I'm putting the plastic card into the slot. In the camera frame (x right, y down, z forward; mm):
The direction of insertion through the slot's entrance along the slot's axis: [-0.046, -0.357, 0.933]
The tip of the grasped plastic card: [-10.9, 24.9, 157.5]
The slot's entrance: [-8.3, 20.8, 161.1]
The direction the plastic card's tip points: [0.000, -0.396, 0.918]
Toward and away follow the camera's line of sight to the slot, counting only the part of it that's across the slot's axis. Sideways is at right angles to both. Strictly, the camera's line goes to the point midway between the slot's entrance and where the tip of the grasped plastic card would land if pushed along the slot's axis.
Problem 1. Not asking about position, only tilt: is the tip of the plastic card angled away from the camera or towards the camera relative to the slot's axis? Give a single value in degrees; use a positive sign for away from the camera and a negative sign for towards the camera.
-3

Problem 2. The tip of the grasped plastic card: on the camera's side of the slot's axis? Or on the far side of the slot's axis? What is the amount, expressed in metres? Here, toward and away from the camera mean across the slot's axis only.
far side, 0.0026 m

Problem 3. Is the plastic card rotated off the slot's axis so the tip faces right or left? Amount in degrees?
right, 3 degrees

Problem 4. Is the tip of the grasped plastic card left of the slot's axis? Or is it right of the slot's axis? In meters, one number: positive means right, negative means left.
-0.0027
